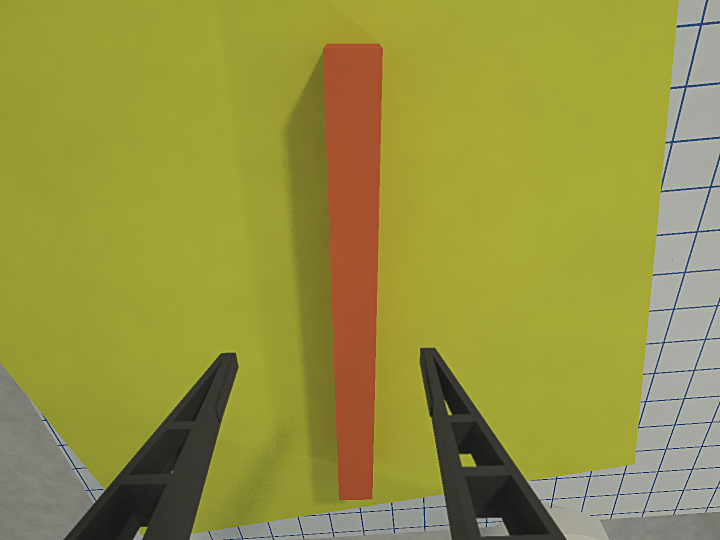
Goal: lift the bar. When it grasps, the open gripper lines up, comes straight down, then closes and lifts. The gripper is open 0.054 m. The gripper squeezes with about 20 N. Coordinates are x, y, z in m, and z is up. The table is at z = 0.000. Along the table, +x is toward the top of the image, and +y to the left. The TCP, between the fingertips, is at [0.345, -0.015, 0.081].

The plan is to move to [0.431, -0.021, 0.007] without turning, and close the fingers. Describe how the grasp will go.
The fingers miss it, and close on air.

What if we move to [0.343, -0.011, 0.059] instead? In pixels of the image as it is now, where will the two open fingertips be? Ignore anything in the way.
[241, 321] and [400, 317]

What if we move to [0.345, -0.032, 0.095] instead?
[288, 395] and [489, 390]
